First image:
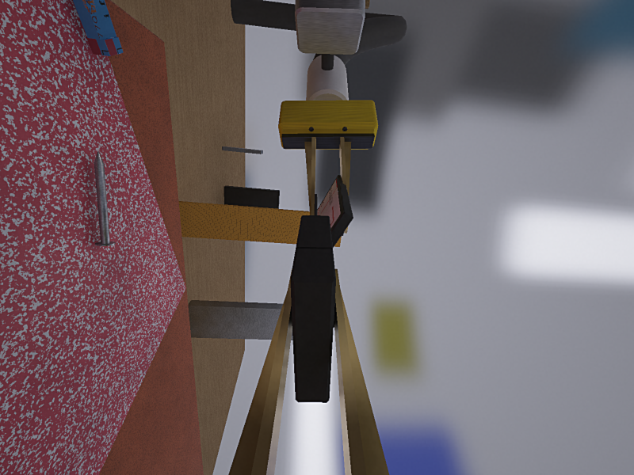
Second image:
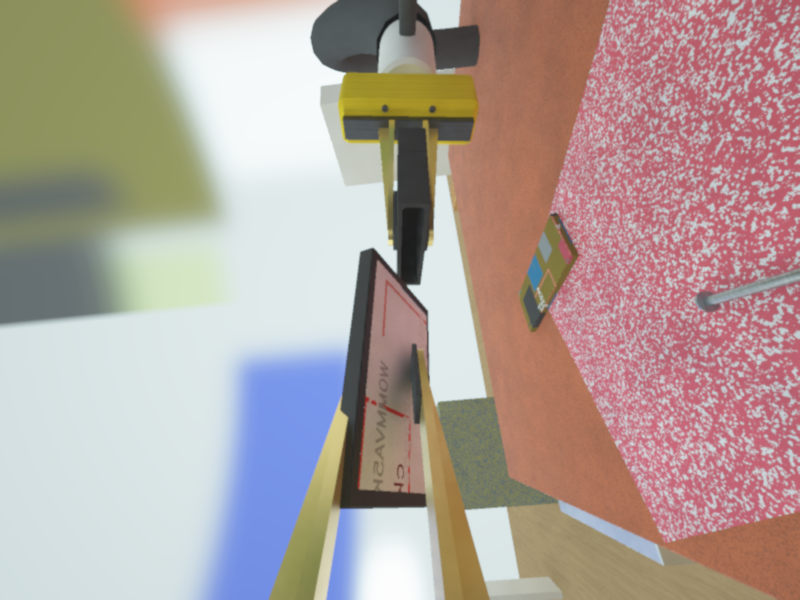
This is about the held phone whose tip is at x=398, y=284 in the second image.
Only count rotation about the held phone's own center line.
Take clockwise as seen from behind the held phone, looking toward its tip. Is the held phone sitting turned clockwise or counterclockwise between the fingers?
counterclockwise

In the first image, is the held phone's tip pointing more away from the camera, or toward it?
toward

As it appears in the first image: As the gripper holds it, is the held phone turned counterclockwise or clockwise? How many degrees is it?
29° clockwise
